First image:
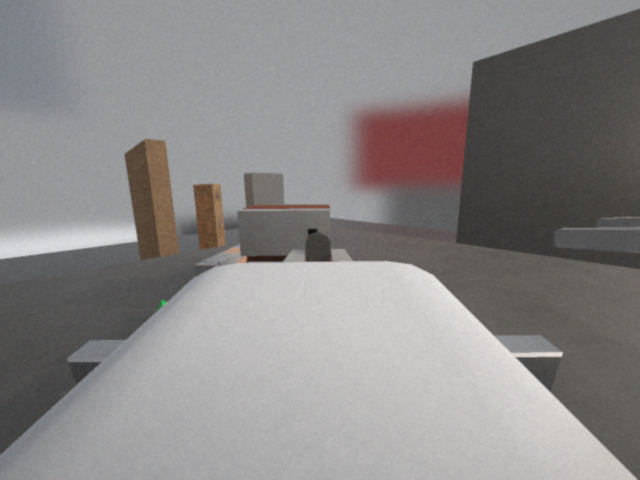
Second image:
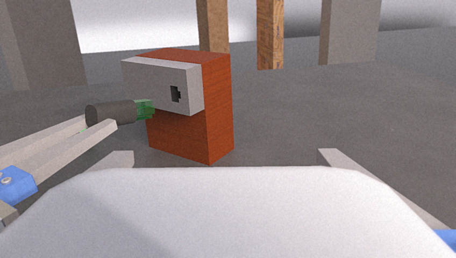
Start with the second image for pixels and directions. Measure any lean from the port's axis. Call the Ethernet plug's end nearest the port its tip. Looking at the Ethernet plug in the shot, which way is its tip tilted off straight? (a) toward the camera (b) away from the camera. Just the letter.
b
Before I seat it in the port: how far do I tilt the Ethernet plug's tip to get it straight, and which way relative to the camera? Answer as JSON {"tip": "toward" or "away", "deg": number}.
{"tip": "toward", "deg": 5}
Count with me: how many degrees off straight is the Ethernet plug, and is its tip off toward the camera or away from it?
5 degrees, away from the camera.
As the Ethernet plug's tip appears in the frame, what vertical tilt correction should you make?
Tip tilted up
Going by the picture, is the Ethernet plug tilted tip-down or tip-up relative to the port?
tip-down
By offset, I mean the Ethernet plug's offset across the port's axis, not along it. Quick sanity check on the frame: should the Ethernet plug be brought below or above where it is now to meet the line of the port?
Above
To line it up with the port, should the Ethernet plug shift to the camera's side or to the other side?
the other side
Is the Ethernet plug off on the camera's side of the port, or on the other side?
the camera's side
